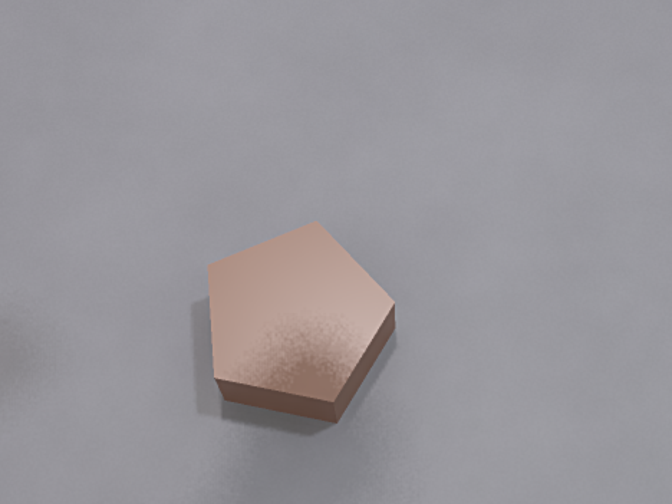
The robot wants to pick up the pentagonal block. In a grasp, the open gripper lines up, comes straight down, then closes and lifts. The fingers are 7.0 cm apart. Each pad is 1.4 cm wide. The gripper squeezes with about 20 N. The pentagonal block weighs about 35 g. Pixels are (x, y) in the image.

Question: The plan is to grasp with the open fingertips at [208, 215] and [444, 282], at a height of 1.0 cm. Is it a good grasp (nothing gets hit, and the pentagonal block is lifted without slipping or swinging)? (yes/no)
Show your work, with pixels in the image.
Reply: Way in: clear.
The fingers overlap it by 1.2 cm from their tips.
They meet a corner or a slope.
That's too steep for friction to hold.
Answer: no
